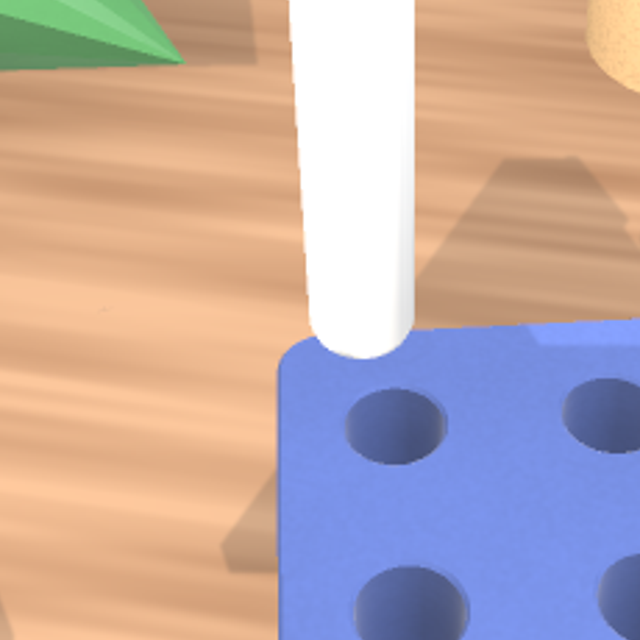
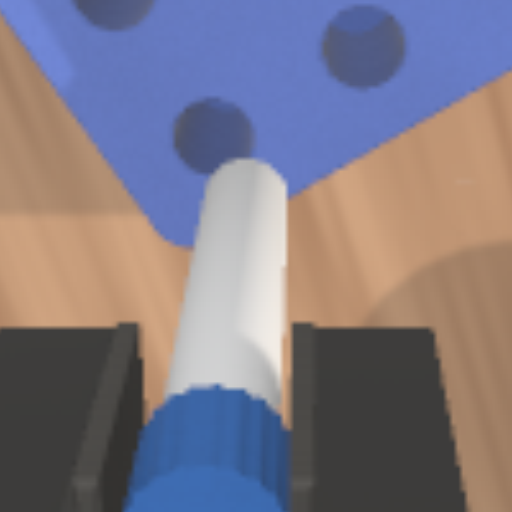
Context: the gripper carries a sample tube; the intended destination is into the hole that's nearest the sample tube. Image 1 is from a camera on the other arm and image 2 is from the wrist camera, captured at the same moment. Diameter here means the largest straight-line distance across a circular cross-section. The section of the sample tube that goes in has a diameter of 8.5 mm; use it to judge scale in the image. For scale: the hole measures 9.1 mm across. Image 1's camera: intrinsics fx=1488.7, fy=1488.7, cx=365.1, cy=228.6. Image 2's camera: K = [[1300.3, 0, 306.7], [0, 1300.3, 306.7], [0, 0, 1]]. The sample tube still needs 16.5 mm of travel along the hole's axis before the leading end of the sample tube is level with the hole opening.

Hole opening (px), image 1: x=394, y=423
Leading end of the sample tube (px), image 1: x=362, y=324
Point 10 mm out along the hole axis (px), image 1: x=393, y=346
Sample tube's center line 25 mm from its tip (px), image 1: x=354, y=74
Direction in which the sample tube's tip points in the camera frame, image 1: [0.02, 0.75, 0.66]
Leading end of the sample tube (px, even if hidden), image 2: x=246, y=194
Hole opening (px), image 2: x=213, y=139
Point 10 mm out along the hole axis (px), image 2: x=207, y=169
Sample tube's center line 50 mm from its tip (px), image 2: x=215, y=457
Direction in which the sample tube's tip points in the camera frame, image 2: [0.00, -0.43, 0.90]
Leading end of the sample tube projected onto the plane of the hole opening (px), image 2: x=252, y=143
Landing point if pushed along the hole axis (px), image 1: x=366, y=455
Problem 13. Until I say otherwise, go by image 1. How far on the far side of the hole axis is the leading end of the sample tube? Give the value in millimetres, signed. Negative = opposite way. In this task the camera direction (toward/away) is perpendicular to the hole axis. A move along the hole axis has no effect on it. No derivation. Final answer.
-3.7
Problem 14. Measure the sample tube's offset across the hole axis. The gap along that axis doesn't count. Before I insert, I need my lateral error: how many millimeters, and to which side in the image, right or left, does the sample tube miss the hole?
2.6 mm, left
